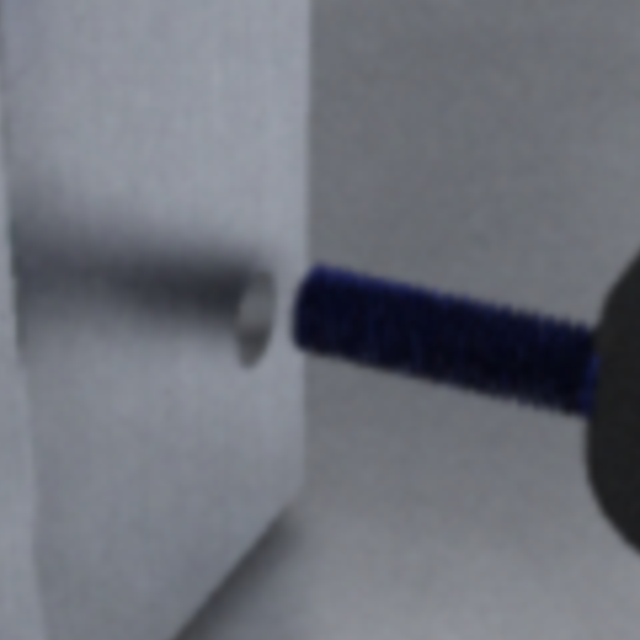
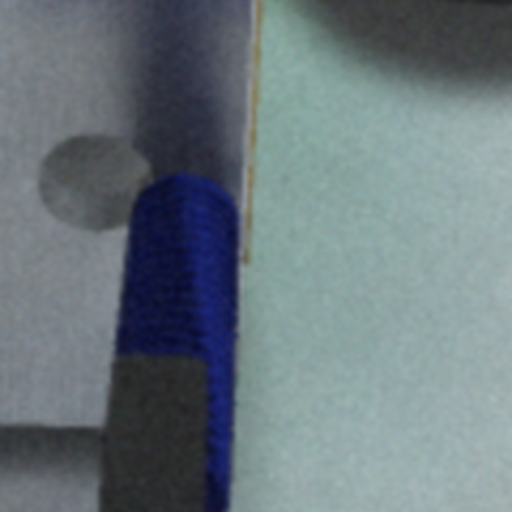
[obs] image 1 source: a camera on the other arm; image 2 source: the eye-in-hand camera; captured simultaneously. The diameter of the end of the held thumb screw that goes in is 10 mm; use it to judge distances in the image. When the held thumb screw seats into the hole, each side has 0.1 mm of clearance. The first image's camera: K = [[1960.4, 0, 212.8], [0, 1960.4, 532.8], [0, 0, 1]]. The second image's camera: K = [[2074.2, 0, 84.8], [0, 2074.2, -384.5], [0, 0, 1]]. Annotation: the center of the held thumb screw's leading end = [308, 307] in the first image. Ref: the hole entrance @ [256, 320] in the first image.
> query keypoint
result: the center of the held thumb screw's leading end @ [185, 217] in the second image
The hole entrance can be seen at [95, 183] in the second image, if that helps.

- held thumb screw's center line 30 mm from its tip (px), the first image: [575, 369]
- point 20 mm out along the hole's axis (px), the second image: [86, 332]
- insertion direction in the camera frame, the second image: [0.04, -0.34, 0.94]
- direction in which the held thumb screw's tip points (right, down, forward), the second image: [0.09, -0.35, 0.93]
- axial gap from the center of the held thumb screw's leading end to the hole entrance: 2.5 mm
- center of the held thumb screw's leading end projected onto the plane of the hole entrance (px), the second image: [185, 200]
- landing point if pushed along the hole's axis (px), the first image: [287, 303]
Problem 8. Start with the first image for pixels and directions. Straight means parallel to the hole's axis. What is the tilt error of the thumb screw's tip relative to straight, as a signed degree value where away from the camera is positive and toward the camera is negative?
+2°
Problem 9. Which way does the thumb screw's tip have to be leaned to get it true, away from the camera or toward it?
Toward
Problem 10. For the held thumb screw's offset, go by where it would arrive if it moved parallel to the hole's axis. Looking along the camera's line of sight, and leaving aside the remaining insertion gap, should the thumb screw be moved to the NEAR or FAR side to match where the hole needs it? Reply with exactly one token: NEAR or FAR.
NEAR
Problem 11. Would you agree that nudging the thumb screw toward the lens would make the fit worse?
No
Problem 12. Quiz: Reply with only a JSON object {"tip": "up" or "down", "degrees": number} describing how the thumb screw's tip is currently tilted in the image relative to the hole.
{"tip": "up", "degrees": 2}
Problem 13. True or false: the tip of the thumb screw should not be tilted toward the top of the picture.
True
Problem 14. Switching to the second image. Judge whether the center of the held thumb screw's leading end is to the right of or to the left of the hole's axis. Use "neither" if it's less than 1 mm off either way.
right
